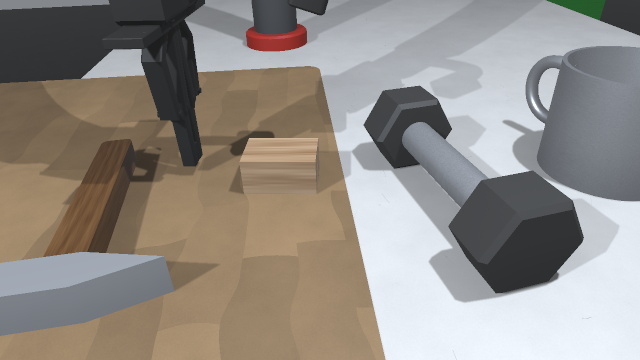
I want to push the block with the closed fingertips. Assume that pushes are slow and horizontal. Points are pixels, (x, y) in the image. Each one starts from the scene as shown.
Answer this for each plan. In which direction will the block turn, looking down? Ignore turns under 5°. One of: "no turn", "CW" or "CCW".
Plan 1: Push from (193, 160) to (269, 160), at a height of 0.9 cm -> CW
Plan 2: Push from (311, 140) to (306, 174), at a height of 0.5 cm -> CW
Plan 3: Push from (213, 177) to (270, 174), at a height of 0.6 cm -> no turn
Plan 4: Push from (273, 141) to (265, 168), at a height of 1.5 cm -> CCW
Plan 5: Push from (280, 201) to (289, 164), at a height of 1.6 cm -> CCW
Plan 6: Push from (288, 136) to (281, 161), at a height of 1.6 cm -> no turn
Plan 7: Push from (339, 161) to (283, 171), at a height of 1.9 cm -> CW
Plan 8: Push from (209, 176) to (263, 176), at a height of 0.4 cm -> no turn
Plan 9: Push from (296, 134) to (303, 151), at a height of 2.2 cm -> CW
